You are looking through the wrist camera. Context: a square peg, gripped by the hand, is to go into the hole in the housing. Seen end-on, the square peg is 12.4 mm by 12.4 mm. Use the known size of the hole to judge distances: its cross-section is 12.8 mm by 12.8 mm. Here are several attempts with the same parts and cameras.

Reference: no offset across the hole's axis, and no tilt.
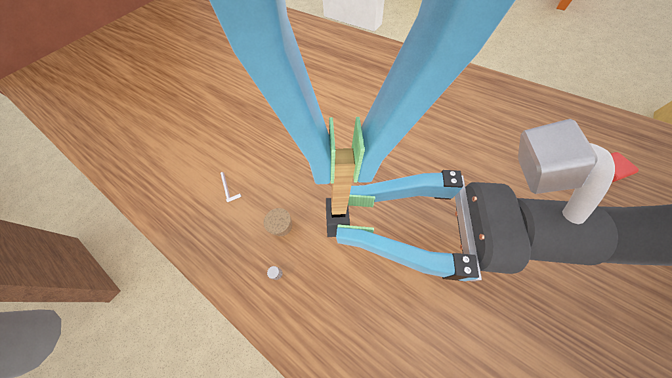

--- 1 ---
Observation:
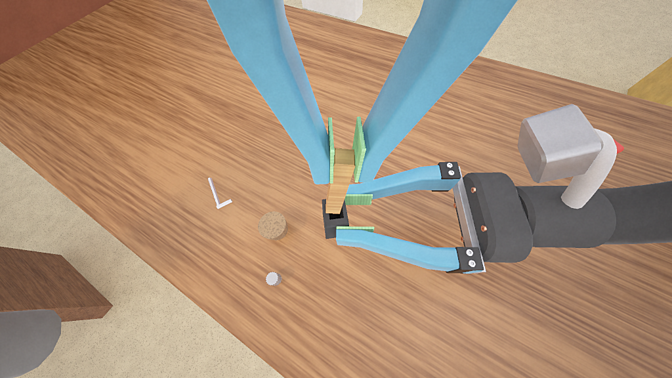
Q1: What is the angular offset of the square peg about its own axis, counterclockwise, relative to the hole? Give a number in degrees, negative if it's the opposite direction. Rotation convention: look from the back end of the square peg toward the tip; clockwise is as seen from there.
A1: -9

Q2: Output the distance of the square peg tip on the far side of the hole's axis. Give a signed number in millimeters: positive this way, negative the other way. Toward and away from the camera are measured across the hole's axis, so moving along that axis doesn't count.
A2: 4

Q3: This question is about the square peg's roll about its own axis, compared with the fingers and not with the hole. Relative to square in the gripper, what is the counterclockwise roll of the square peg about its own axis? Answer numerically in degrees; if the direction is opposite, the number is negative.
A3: -5
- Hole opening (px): (335, 212)
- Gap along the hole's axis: 1 mm
